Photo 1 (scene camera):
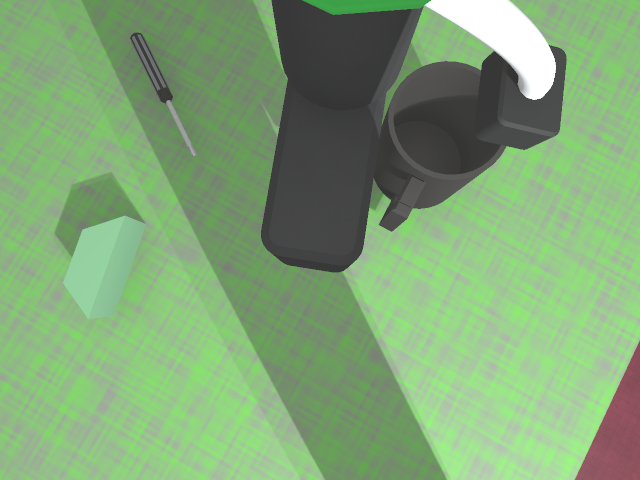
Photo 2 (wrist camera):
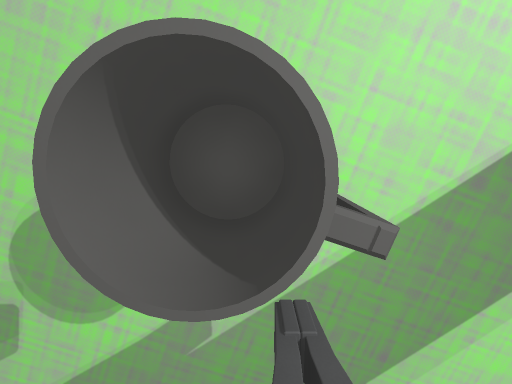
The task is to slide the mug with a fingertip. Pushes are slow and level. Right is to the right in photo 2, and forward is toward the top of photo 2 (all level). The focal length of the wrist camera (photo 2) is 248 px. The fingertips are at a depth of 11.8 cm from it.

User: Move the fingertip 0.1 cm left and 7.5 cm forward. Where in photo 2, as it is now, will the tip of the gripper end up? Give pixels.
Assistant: (294, 162)

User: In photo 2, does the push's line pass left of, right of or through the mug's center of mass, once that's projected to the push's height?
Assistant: Right of it

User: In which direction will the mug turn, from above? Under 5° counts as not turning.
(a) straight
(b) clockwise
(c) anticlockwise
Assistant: c

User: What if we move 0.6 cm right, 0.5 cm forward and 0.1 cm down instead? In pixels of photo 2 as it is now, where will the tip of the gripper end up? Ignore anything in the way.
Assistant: (303, 311)

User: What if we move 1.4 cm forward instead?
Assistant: (292, 295)
